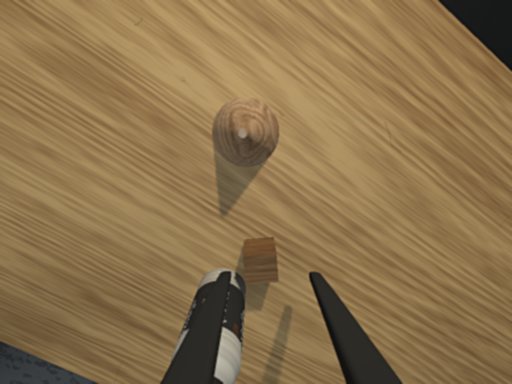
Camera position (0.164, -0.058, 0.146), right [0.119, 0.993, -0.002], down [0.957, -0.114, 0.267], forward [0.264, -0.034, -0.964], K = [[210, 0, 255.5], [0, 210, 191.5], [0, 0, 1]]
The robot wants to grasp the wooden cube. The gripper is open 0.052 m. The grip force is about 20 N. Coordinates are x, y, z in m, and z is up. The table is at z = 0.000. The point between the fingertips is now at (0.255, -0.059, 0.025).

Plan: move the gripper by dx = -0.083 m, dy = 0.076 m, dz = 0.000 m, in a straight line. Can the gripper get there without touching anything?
Yes.

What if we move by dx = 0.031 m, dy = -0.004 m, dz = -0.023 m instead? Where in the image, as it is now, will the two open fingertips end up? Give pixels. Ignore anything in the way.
(235, 289) and (299, 289)
